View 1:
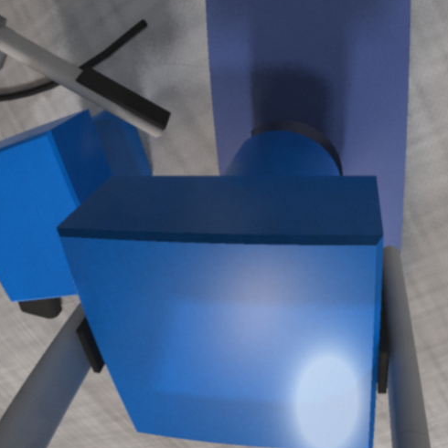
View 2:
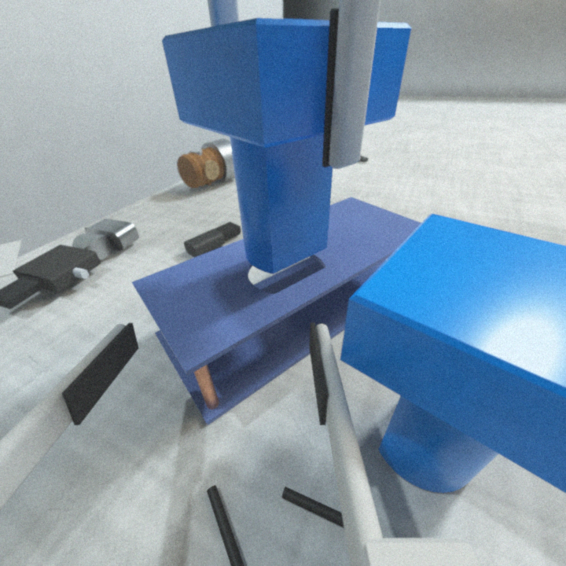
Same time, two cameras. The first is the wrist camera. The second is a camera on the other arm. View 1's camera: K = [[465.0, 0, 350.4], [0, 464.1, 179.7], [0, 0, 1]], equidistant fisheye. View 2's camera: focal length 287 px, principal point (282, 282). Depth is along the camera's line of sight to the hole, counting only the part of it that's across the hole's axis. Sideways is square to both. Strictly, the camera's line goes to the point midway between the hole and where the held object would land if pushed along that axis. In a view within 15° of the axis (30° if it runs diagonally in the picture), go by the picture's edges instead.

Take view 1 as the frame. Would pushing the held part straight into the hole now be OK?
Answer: Yes. It's lined up and straight, so push it straight in.
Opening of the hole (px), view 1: (286, 174)
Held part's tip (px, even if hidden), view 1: (282, 186)
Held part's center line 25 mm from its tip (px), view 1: (268, 227)
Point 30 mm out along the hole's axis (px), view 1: (271, 219)
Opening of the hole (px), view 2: (286, 269)
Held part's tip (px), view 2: (286, 252)
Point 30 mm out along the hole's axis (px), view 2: (285, 206)
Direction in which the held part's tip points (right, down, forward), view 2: [0.03, 0.78, 0.62]
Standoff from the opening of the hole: 9.2 mm
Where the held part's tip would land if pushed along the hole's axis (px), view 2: (286, 269)
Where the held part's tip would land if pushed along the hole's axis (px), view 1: (286, 174)
